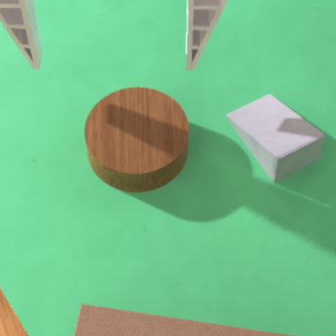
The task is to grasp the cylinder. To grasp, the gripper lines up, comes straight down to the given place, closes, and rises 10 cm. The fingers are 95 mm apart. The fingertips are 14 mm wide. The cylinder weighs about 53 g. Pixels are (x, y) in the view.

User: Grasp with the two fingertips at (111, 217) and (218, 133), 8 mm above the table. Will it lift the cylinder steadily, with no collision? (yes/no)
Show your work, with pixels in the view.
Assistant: Way in: clear.
The fingers overlap it by 16 mm from their tips.
They meet a corner or a slope.
That's too steep for friction to hold.
Answer: no
